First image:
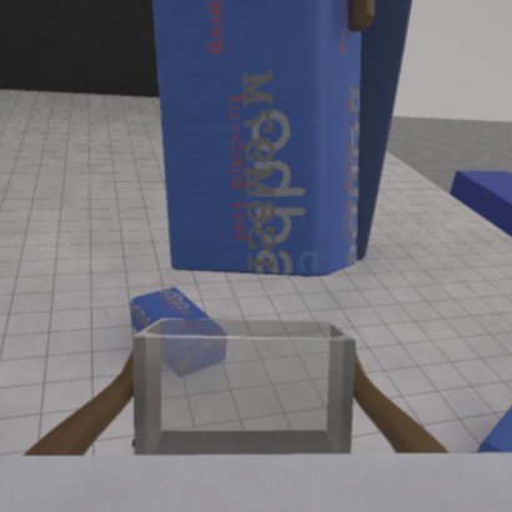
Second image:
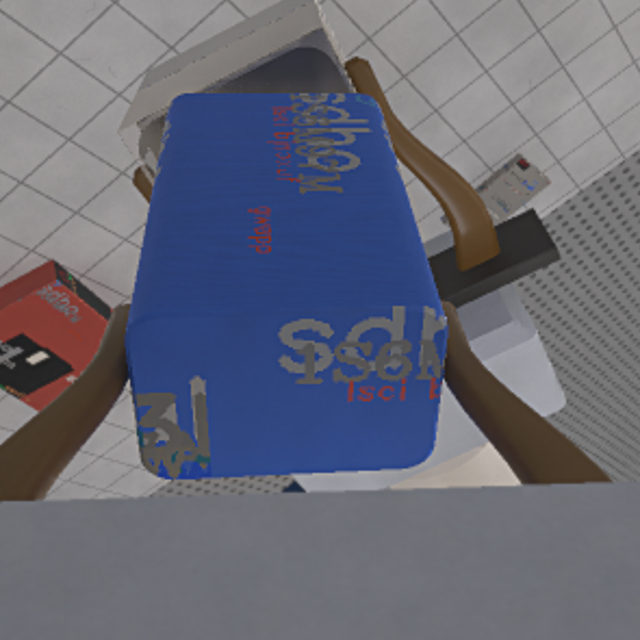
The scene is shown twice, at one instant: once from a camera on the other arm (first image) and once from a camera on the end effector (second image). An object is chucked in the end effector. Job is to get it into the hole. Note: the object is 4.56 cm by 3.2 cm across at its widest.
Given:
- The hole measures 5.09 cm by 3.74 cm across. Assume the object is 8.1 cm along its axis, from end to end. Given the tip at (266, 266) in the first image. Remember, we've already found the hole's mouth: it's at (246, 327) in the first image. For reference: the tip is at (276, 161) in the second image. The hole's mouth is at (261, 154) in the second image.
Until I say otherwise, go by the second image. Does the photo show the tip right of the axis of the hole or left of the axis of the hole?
right
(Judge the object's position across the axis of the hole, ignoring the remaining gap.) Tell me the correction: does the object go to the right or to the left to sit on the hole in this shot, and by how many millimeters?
To the left, 3.5 millimeters
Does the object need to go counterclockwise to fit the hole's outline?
Yes
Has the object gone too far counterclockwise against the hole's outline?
No
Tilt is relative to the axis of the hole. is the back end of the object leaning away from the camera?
yes
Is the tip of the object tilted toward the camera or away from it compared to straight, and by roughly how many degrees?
Toward the camera, 7°
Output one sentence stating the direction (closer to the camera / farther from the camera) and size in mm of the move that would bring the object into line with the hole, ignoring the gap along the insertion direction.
Move it 4.1 mm farther from the camera.
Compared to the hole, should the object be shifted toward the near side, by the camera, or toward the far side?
Toward the far side, 4.1 mm.
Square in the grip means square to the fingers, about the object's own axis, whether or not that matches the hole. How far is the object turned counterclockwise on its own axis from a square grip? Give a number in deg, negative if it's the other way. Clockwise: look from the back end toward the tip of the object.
0
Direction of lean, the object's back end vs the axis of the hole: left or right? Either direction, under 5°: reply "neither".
neither
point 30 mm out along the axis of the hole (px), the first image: (248, 217)
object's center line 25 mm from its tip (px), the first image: (263, 172)
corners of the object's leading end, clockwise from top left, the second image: (168, 94), (379, 95), (372, 221), (179, 223)
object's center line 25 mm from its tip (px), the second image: (279, 216)
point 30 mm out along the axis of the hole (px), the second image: (260, 199)
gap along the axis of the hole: 17.1 mm
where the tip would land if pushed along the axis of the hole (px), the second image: (275, 138)
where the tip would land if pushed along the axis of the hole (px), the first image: (264, 326)
